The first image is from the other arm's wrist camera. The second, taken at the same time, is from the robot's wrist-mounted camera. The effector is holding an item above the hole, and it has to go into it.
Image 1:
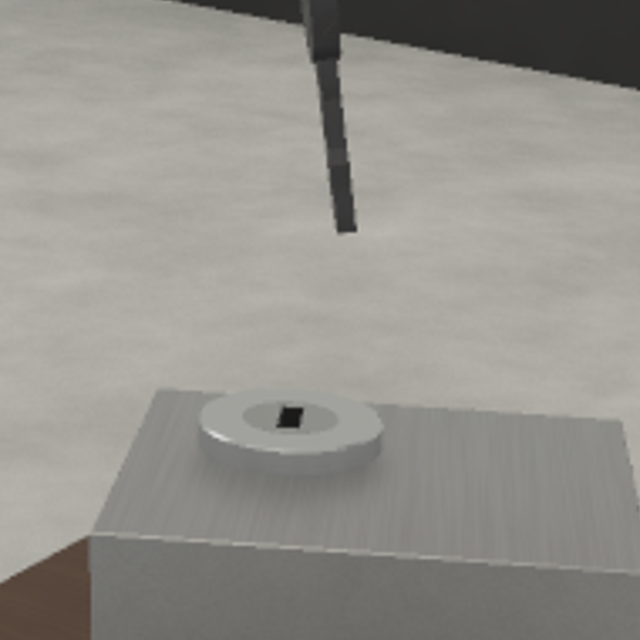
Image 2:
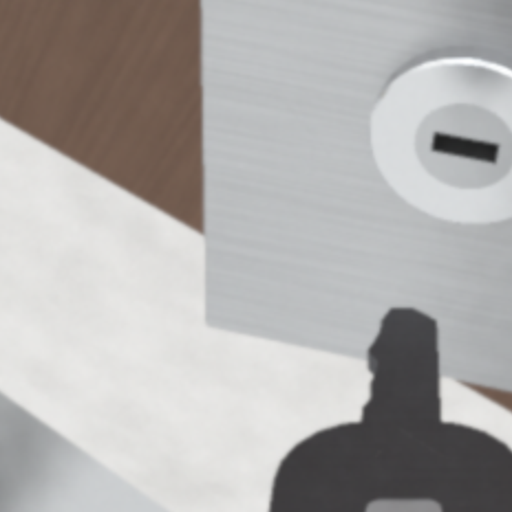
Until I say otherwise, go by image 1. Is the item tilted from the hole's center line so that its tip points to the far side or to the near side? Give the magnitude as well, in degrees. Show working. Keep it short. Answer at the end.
If it were straight, the item would be seen about 76° from end-on
It's seen about 86° from end-on
Its rear end leans 86 - 76 = 10° to the far side, so its tip points to the near side
=> 10 deg to the near side
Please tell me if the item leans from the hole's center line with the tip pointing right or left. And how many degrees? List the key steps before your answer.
Tip at (346, 232)
30 mm back along its center line: (319, 14)
If it were straight, that would be at (358, 14)
The difference has a component of 38.6 px left
At about 7.19 px/mm, that's 38.6 / 7.19 = 5.4 mm
Its rear end leans asin(5.4 / 30) = 10° that way, so its tip points right
=> 10 deg right
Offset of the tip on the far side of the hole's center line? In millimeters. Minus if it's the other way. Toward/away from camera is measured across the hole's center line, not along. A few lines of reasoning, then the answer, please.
Image 1: tip at (346, 232), hole at (290, 417)
Image 2: tip at (401, 316), hole at (465, 147)
Let g be the gap along the axis, d the offset away from image 1's camera, and s the offset to the right in image 1
s ≈ 7.0 mm
In image 1 it looks 26.9 mm out along the axis: 0.94 g + 0.33 d = 26.9
In image 2 it looks -2.4 mm across the axis (right is positive): 0.99 d + 0.13 s = -2.4
Solving: g = 29.8 mm, d = -3.3 mm
=> -3.3
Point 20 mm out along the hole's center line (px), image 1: (296, 289)
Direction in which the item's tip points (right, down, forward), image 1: [0.13, 0.95, 0.30]
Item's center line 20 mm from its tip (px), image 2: (401, 413)
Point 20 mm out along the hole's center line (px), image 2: (442, 232)
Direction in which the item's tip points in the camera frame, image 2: [0.00, -0.50, 0.87]
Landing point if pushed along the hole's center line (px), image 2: (439, 182)
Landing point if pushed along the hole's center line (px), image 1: (336, 427)
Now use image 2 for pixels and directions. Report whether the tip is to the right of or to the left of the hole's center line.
Left
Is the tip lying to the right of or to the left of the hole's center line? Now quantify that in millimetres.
2.3 mm left
